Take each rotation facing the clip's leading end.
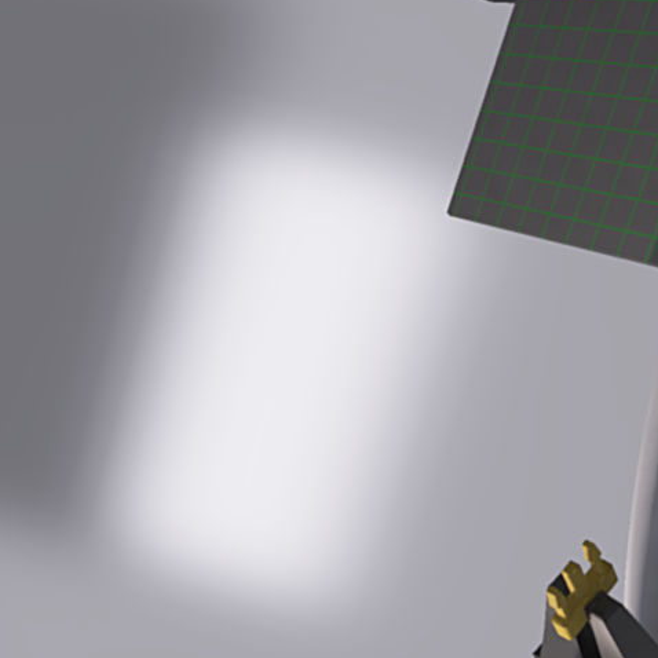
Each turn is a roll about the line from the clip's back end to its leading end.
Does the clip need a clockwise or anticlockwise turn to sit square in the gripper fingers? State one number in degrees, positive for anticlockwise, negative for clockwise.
-5
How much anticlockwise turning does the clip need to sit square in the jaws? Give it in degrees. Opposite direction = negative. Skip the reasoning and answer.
-5
